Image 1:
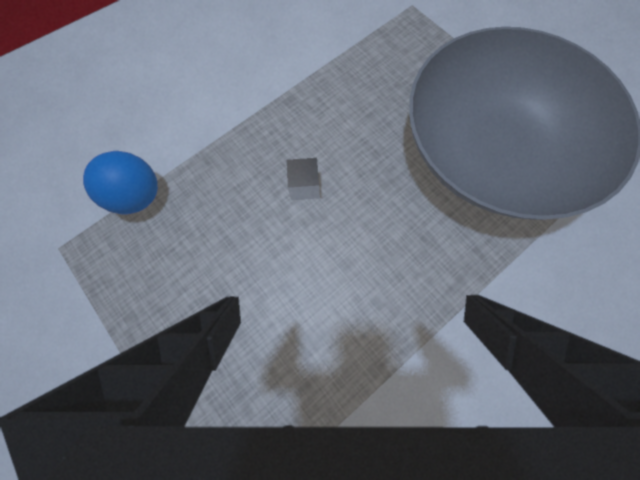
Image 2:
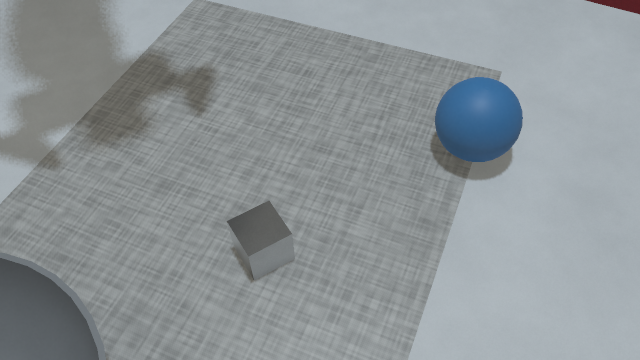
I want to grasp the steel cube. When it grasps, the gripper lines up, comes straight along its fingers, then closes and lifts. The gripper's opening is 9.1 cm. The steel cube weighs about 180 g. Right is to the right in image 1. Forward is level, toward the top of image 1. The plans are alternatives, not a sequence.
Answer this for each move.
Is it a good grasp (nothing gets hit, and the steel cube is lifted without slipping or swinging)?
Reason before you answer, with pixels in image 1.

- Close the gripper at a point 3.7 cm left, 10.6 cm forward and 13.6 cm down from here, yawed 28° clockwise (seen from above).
Open fingertips: (256, 181) and (341, 222)
Their height above the table: 1.2 cm
Way in: clear.
The fingers overlap it by 0.6 cm from their tips.
They only catch its edge, so the first finger pushes it aside.
Answer: No.

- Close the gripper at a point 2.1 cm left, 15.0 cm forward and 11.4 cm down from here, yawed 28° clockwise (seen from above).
Open fingertips: (270, 127) and (358, 167)
Their height above the table: 3.4 cm
Way in: clear.
Between the pads: nothing. They close 0.4 cm to the side of it.
Answer: No.
